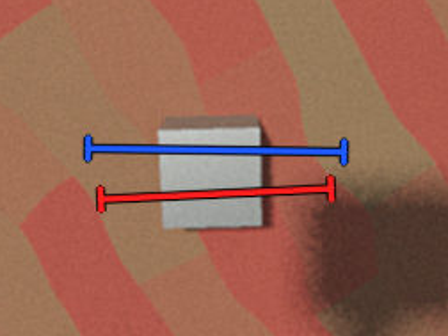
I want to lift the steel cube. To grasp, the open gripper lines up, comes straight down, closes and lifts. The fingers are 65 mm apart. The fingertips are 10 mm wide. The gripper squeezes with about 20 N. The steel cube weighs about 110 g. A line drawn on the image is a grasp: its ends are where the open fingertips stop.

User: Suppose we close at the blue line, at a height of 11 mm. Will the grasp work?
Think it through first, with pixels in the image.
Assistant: Open fingertips: (88, 148) and (343, 151)
Way in: clear.
The fingers overlap it by 13 mm from their tips.
Width at the pads: 23 mm
Once gripped, the pads press on it head-on.
Weight: about 110 g
Center of mass: (211, 169), 5 mm horizontally from the middle of where it's gripped
The pads can hold that.
Answer: Yes.
